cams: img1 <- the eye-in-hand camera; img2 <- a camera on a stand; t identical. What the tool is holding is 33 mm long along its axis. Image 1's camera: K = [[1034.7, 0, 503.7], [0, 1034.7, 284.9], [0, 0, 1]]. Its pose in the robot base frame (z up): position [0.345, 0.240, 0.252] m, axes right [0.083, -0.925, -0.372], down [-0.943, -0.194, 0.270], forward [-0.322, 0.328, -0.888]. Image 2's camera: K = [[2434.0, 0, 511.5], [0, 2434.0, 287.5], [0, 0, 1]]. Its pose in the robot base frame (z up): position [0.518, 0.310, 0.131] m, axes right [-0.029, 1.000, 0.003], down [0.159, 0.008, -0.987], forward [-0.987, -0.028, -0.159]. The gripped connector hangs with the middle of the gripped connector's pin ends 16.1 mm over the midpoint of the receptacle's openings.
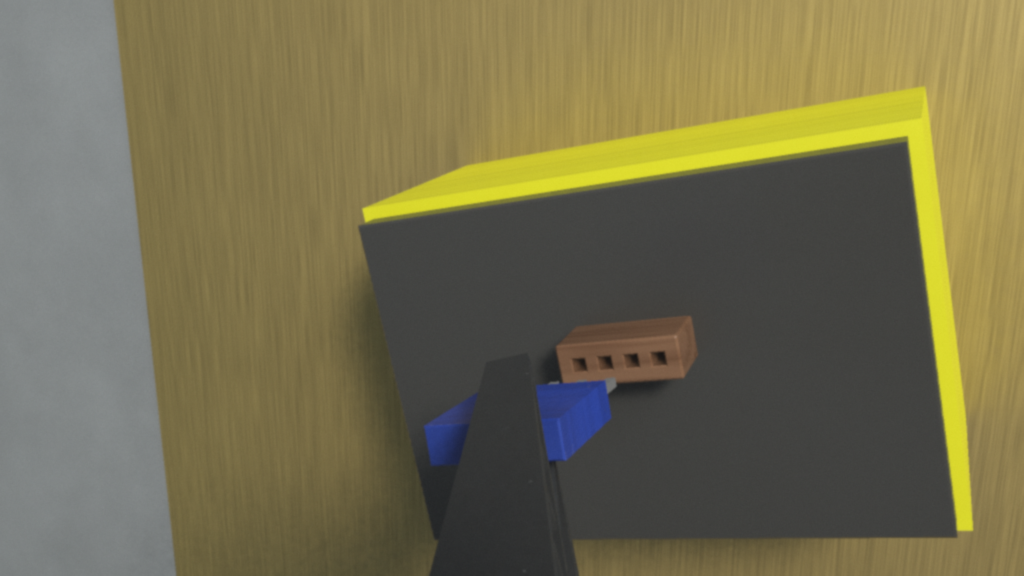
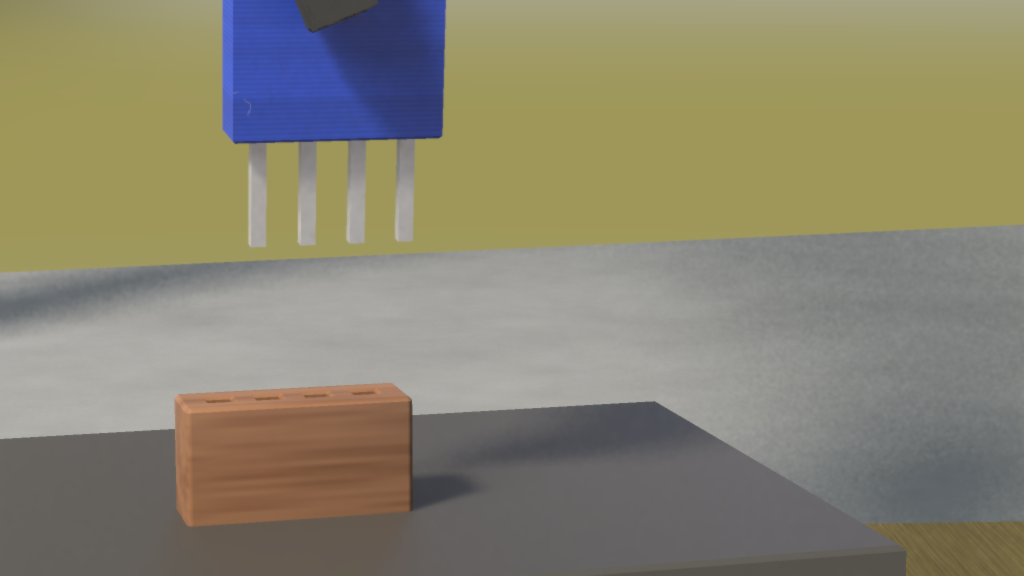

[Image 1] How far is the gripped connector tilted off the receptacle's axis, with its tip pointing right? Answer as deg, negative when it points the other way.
1
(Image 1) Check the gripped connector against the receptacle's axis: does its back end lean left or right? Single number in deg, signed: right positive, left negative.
-1
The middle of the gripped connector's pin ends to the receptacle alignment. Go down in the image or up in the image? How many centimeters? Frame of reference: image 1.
0.1 cm down
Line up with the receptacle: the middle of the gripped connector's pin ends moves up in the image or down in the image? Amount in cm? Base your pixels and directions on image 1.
0.1 cm down
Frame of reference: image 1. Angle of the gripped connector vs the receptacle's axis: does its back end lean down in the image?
no
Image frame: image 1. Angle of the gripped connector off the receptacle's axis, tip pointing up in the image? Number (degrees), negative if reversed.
-6
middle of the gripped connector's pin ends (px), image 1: (569, 385)
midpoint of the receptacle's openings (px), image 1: (617, 362)
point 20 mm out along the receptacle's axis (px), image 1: (584, 403)
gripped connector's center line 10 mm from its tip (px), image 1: (548, 400)
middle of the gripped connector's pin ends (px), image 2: (331, 242)
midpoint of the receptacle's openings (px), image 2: (293, 395)
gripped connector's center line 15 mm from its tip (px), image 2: (332, 97)
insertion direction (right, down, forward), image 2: [0.00, 0.99, 0.16]
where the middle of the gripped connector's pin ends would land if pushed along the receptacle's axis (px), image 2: (332, 397)
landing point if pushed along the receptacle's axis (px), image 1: (596, 354)
